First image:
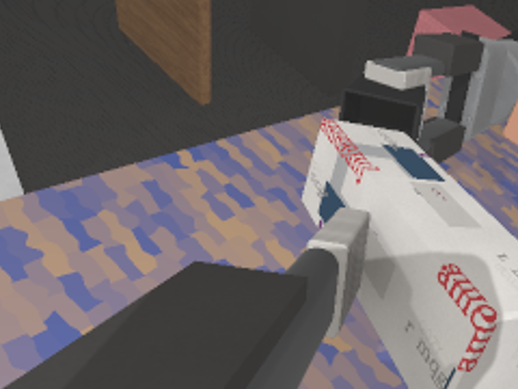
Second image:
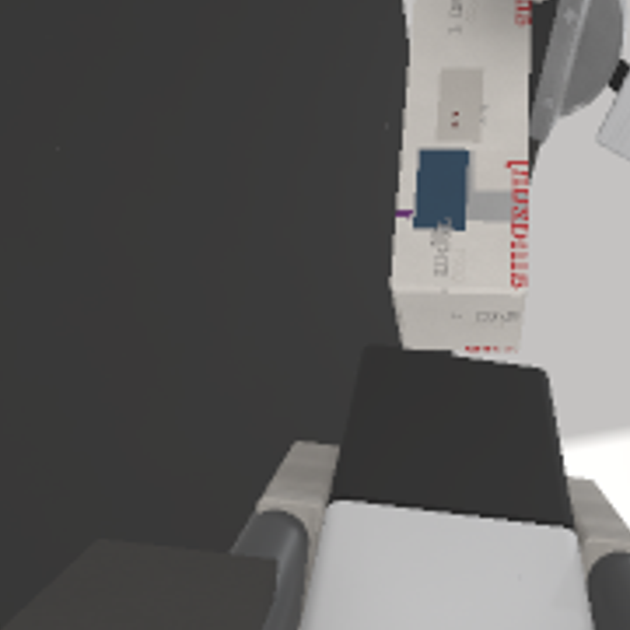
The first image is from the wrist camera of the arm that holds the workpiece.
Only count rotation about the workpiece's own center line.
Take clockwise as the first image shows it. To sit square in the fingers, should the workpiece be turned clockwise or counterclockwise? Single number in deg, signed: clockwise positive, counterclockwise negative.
-13

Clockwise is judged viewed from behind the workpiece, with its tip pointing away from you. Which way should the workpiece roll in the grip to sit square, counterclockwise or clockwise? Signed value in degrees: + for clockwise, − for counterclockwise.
-13

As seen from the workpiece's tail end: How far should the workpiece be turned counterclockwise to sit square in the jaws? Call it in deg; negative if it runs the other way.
13

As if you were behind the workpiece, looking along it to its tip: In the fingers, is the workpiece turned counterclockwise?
no

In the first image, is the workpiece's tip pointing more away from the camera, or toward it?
away
